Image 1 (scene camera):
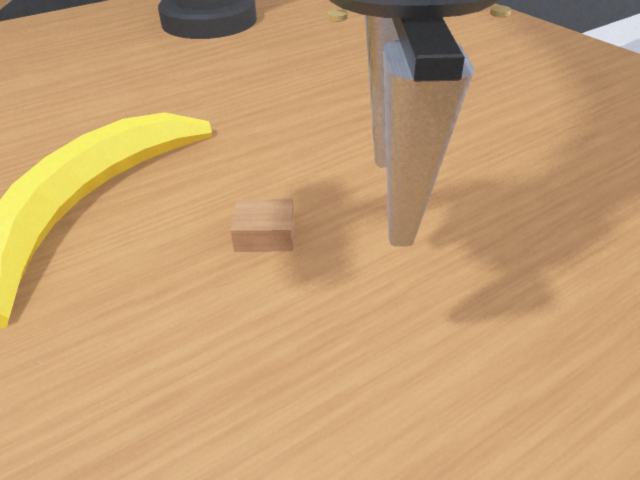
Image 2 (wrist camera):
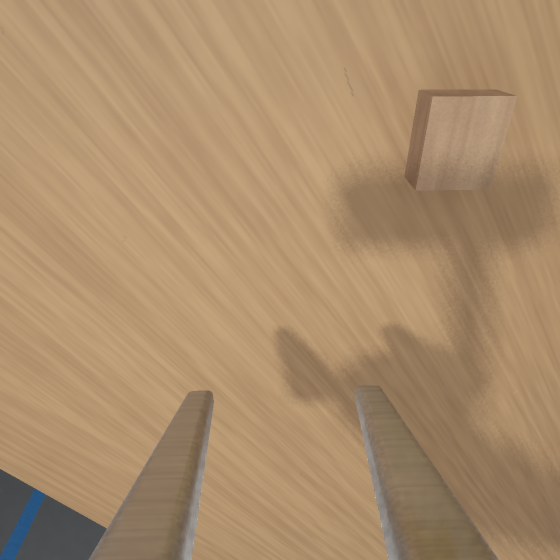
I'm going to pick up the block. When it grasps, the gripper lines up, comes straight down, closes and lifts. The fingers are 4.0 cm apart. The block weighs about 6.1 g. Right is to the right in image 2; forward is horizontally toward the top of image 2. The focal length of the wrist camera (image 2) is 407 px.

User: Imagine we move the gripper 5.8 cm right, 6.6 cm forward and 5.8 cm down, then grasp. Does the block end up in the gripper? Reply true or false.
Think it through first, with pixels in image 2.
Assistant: Open fingertips: (400, 108) and (527, 104)
Their height above the table: 0.7 cm
Way in: clear.
The fingers overlap it by 0.7 cm from their tips.
Width at the pads: 2.4 cm
Once gripped, the pads press on it head-on.
Weight: about 6.1 g
Center of mass: (455, 140), 1.1 cm horizontally from the middle of where it's gripped
The pads can hold that.
Answer: true
